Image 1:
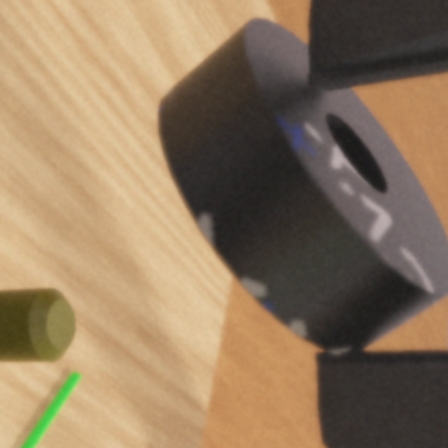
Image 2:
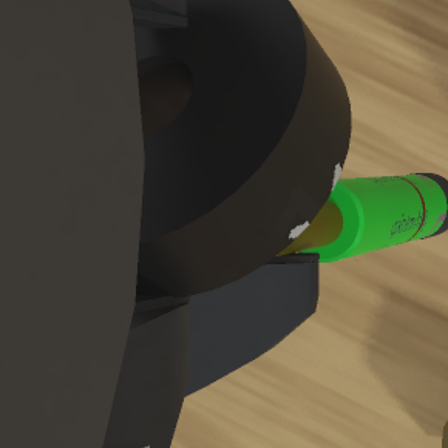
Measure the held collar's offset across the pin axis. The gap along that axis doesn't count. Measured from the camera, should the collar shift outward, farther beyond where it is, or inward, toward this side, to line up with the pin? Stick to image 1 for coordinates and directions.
Inward
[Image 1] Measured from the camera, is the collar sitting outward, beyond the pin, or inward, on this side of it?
Outward
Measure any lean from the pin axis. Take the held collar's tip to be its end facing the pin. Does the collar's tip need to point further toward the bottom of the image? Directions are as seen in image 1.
No
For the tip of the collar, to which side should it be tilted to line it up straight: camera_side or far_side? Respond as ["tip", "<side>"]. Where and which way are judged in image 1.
["tip", "camera_side"]
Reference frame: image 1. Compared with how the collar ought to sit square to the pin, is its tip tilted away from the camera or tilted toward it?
Away from the camera
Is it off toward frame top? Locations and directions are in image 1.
Yes
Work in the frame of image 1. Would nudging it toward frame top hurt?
Yes
